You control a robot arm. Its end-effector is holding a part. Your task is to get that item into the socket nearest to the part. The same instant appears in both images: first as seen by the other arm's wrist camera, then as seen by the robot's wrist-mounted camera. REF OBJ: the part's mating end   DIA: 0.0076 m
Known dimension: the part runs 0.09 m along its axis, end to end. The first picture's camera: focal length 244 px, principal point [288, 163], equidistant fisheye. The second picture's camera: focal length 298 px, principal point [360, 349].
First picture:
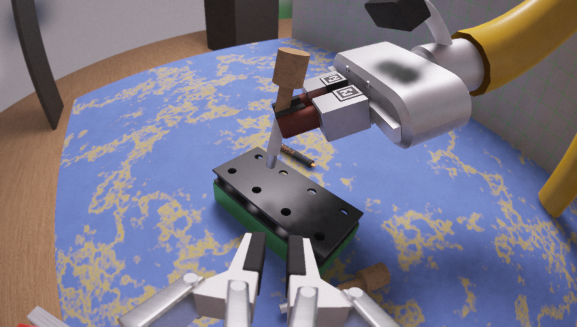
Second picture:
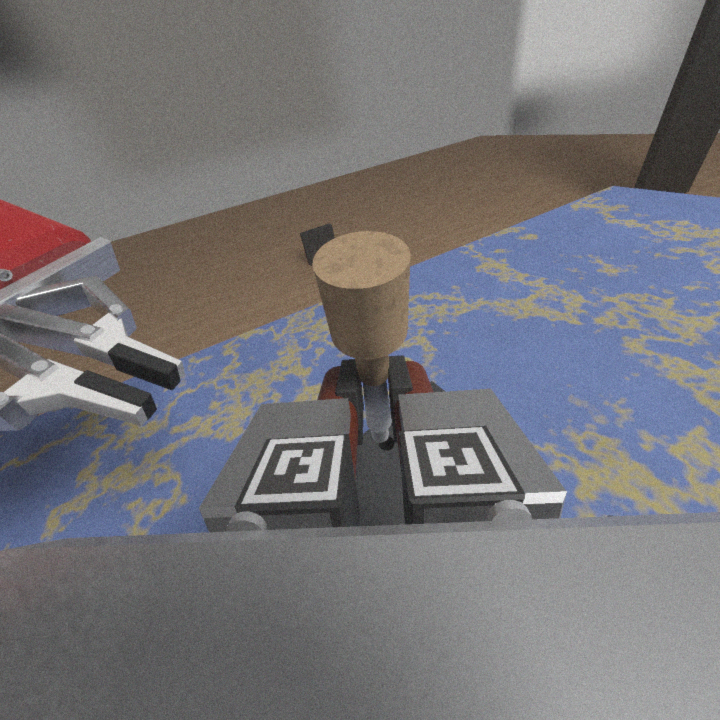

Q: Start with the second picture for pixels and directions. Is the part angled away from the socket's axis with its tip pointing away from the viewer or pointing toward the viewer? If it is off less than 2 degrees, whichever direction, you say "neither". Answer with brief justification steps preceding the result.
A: Tip at [380, 434]
50 mm back along its center line: [373, 368]
If it were straight, that would be at [372, 356]
The difference has a component of 11.7 px toward the viewer
At about 2.31 px/mm, that's 11.7 / 2.31 = 5.1 mm
Its back end leans asin(5.1 / 50) = 6° that way, so its tip points away from the viewer
So: Away

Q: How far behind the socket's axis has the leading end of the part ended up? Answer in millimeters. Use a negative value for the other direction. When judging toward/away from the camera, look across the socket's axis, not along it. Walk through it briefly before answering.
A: The second picture: tip at [380, 434], socket at [386, 443]
The first picture: tip at [270, 165], socket at [256, 189]
Let g be the gap along the axis, d the offset away from the second picture's camera, and s the offset to the right in the second picture
s ≈ -2.5 mm
In the second picture it looks 3.7 mm out along the axis: 0.46 g + 0.89 d + 0.01 s = 3.7
In the first picture it looks 19.1 mm out along the axis: 0.72 g - 0.09 d + 0.69 s = 19.1
Solving: g = 27.7 mm, d = -10.1 mm
So: -10.1
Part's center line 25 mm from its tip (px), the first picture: [275, 139]
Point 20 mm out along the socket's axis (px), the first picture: [257, 172]
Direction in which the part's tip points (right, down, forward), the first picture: [-0.20, 0.79, 0.58]
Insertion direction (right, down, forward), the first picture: [-0.10, 0.79, 0.61]
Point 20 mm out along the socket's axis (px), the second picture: [384, 423]
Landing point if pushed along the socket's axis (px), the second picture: [383, 462]
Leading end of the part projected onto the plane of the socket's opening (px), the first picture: [268, 191]
